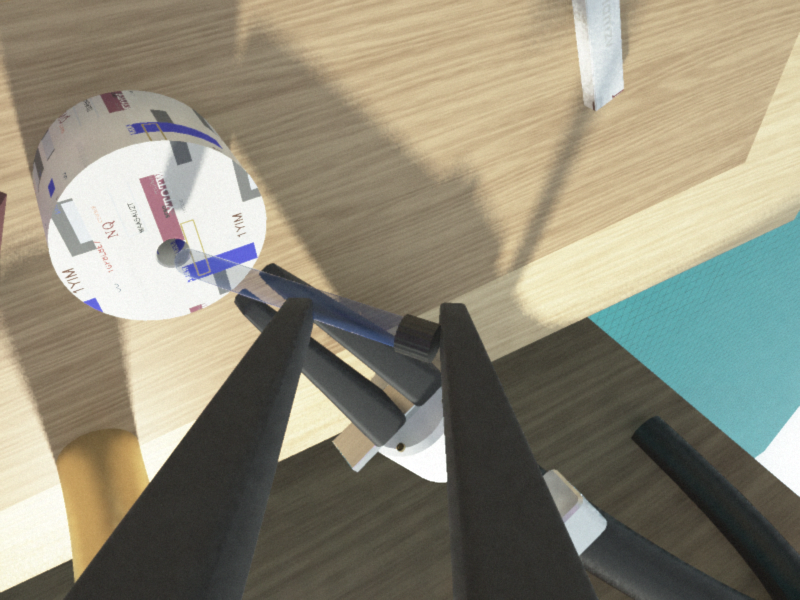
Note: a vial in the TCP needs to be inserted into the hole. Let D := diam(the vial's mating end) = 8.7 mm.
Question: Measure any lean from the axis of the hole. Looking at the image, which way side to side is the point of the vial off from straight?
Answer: Left
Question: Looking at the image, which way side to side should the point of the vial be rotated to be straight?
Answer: Right
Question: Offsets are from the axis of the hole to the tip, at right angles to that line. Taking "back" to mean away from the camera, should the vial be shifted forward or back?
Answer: back
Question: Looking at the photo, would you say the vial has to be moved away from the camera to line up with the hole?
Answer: Yes
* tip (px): [178, 258]
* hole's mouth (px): [173, 253]
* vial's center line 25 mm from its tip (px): [242, 280]
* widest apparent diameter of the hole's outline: 34 px
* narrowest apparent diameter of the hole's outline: 27 px
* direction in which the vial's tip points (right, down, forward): [-0.90, -0.28, 0.32]
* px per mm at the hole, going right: 3.2
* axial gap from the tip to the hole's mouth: 8.1 mm
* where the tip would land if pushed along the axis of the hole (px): [172, 245]
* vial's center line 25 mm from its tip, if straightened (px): [201, 305]
